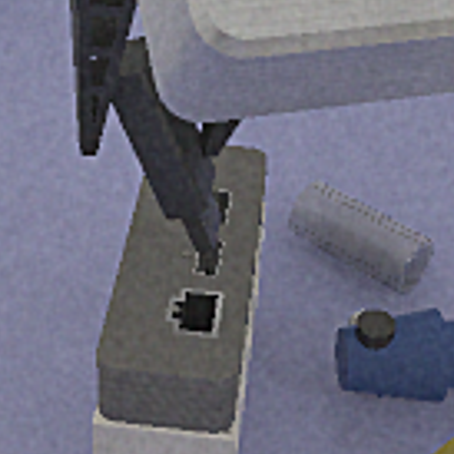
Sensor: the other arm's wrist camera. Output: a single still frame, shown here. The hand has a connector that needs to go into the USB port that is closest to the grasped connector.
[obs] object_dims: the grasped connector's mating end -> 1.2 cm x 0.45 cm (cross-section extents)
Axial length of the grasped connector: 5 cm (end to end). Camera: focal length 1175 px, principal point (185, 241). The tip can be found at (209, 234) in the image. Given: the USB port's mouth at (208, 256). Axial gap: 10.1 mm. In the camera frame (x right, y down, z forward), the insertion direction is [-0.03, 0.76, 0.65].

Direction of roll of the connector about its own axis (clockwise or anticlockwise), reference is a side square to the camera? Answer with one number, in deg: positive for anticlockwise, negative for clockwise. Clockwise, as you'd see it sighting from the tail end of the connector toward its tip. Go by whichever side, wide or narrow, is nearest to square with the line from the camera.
-23
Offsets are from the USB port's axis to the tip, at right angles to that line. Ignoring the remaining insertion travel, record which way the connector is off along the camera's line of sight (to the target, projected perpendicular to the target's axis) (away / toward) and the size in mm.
Toward, 3.8 mm
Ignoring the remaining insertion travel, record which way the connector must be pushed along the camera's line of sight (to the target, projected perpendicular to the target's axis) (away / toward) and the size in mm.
Away, 3.8 mm
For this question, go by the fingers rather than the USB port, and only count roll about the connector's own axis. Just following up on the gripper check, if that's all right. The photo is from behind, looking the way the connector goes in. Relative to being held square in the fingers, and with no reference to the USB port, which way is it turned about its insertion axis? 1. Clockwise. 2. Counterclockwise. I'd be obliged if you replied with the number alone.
1
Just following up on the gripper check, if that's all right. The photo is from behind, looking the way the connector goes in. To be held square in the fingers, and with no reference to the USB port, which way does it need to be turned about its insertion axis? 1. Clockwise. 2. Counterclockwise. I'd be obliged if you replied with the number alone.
2
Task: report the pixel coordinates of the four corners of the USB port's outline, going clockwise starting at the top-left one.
(201, 238), (222, 241), (216, 275), (195, 273)
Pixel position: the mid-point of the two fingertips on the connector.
(148, 148)
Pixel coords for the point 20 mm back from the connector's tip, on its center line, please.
(179, 167)
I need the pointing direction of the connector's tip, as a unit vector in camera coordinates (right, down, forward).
[0.34, 0.74, 0.58]
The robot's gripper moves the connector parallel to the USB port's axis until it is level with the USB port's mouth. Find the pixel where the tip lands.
(207, 267)
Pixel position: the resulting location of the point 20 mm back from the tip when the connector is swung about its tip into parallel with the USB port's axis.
(212, 164)
